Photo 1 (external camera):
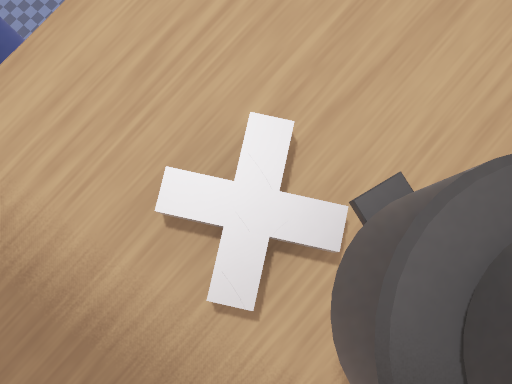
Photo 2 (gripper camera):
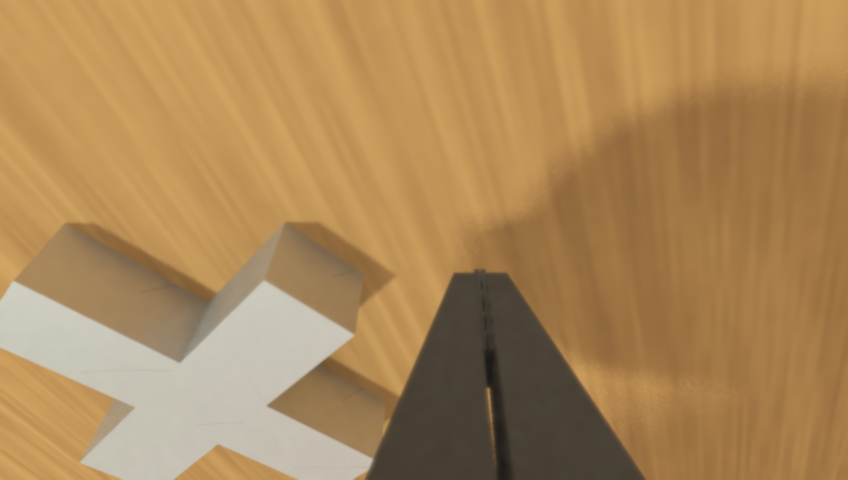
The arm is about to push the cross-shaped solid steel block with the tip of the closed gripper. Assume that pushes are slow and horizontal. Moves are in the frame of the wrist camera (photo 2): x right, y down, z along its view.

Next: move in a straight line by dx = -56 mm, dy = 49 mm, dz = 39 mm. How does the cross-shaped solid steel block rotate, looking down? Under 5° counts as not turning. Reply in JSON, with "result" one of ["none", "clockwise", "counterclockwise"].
{"result": "clockwise"}

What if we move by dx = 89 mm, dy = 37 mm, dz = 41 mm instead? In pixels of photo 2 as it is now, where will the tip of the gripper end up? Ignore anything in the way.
(774, 406)

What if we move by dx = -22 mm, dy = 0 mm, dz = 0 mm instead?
(377, 288)

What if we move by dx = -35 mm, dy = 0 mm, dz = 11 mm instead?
(322, 284)

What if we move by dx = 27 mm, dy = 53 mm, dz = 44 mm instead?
(555, 455)
